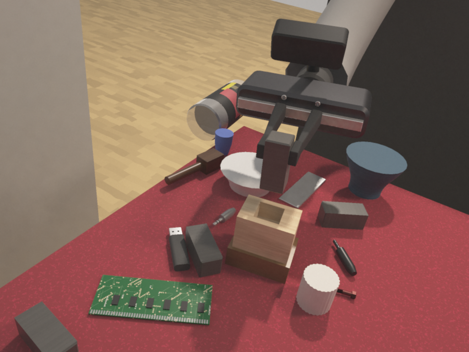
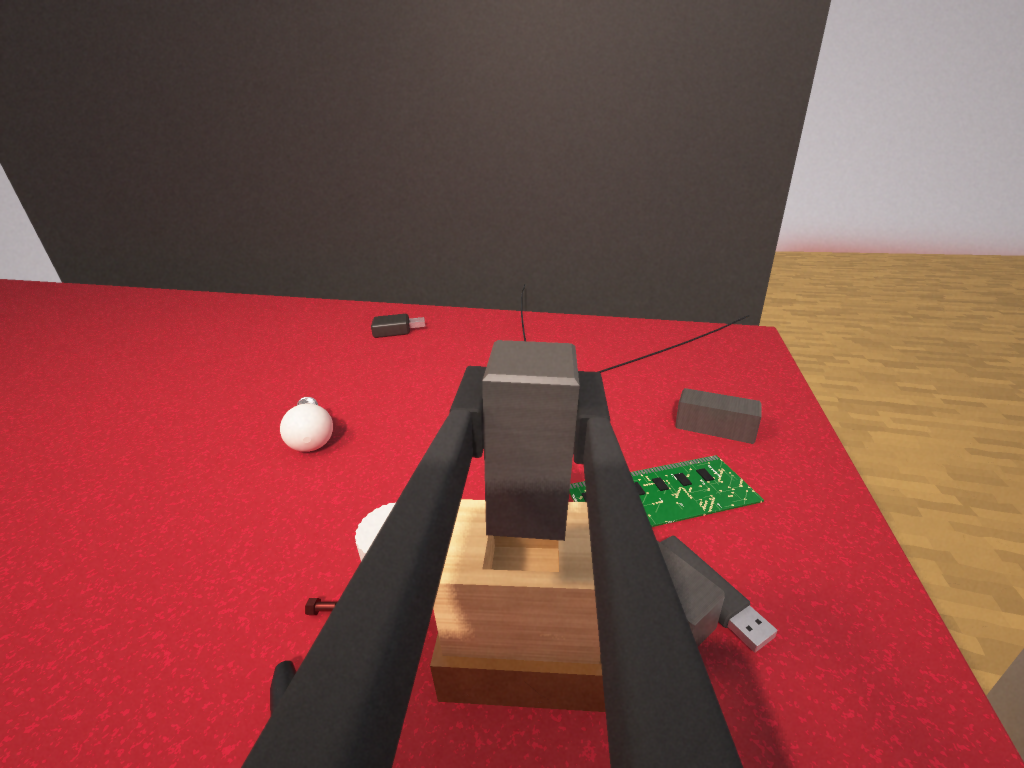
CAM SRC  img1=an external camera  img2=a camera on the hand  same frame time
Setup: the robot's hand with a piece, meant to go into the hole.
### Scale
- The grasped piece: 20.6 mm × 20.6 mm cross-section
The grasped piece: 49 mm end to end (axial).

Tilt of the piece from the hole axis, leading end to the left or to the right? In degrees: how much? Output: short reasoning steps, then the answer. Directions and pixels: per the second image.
Leading end at [527, 511]
30 mm back along its center line: [530, 423]
If it were straight, that would be at [523, 422]
The difference has a component of 6.7 px to the right
At about 3.97 px/mm, that's 6.7 / 3.97 = 1.7 mm
Its back end leans asin(1.7 / 30) = 3° that way, so its leading end points to the left
Answer: 3° left
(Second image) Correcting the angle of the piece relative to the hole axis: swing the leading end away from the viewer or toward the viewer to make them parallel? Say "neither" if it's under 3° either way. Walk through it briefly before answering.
If it were straight, the piece would be seen about 46° from end-on
It's seen about 45° from end-on
Its back end leans 46 - 45 = 1° toward the viewer, so its leading end points away from the viewer
Answer: neither
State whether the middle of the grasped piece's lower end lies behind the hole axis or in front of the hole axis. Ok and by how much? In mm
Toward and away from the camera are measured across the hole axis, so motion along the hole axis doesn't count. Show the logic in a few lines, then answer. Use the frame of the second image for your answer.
The second image: leading end at [527, 511], hole at [522, 540]
The first image: leading end at [273, 186], hole at [269, 212]
Let g be the gap along the axis, d the offset away from the second image's camera, and s the offset to the right in the second image
s ≈ 1.7 mm
In the second image it looks 7.5 mm out along the axis: 0.68 g + 0.74 d - 0.01 s = 7.5
In the first image it looks 23.7 mm out along the axis: 0.78 g - 0.62 d + 0.02 s = 23.7
Solving: g = 22.2 mm, d = -10.2 mm
Answer: 10.2 mm in front
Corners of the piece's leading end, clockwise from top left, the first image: [266, 178], [285, 183], [281, 193], [260, 188]
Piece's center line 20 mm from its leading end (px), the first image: [276, 166]
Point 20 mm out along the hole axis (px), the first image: [273, 194]
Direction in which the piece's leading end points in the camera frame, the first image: [-0.07, 0.84, 0.54]
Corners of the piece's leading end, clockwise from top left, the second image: [498, 487], [559, 491], [560, 540], [491, 535]
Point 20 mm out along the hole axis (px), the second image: [520, 493]
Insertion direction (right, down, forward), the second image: [0.04, 0.89, 0.45]
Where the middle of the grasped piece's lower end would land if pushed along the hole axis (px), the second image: [529, 566]
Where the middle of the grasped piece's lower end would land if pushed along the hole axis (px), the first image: [269, 205]
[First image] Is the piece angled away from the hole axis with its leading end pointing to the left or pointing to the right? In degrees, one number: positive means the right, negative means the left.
3
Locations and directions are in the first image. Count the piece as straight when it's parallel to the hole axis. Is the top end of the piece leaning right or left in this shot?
Left.
